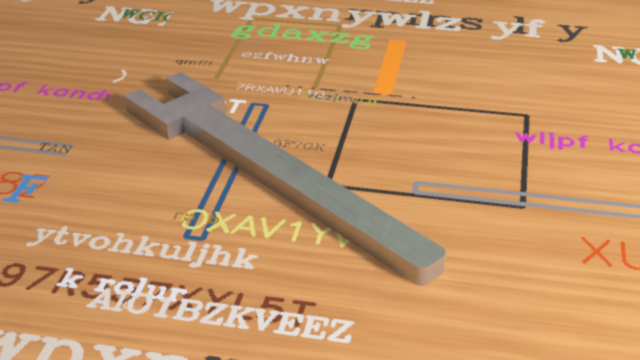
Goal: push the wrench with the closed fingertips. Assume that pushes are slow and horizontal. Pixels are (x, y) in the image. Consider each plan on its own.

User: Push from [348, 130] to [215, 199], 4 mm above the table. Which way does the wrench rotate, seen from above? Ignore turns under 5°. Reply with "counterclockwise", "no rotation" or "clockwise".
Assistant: clockwise

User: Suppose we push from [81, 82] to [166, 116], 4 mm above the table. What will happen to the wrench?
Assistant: It slides along with almost no turn.

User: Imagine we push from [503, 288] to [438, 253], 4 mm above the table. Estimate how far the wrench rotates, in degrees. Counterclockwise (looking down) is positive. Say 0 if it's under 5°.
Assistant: 0

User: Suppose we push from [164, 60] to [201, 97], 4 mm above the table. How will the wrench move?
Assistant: It slides along with almost no turn.
